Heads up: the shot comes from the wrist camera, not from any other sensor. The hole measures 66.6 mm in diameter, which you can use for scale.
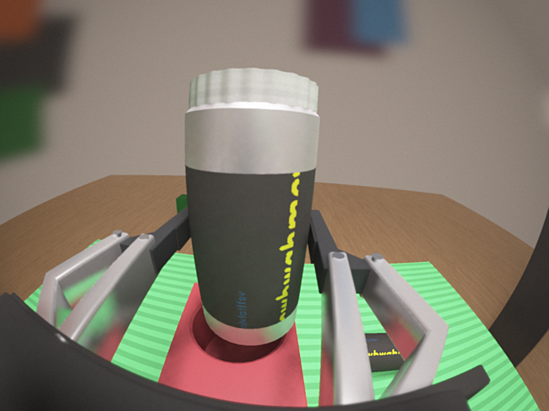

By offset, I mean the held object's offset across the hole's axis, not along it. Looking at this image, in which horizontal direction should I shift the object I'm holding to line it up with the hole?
To the left.
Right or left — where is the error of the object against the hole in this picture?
Right
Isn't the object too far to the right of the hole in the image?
Yes
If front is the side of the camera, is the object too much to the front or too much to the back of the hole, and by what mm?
Too much to the front, 2.4 mm.
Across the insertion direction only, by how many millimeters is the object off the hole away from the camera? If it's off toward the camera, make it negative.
-2.4 mm
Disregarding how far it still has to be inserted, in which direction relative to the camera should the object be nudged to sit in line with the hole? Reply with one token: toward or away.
away
